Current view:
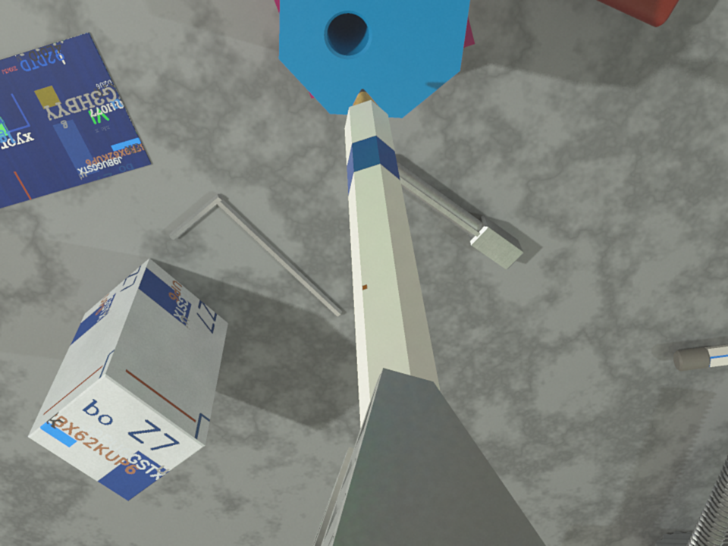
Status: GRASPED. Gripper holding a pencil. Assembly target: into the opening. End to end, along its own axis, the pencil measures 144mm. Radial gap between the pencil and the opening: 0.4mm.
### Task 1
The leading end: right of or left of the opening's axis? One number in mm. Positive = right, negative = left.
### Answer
2.1

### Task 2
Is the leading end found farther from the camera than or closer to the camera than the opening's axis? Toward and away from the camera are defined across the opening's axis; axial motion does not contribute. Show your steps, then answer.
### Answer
Leading end at [362, 90], opening at [348, 35]
Gap along the axis ≈ 15.9 mm
Pushed straight in, it lands at [360, 70]
Its miss has a component of 36.3 px farther from the camera
Scale that way ≈ 3.88 px/mm
Offset = 36.3 / 3.88 = 9.4 mm
So: Farther

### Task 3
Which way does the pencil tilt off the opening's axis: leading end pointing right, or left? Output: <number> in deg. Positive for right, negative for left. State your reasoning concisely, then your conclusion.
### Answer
Leading end at [362, 90]
50 mm back along its center line: [372, 177]
If it were straight, that would be at [372, 177]
The difference has a component of 0.0 px left
At about 5.32 px/mm, that's 0.0 / 5.32 = 0.0 mm
Its rear end leans asin(0.0 / 50) = 0° that way
So: 0
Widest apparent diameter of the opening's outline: 43 px
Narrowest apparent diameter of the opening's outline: 42 px
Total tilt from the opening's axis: 0 deg
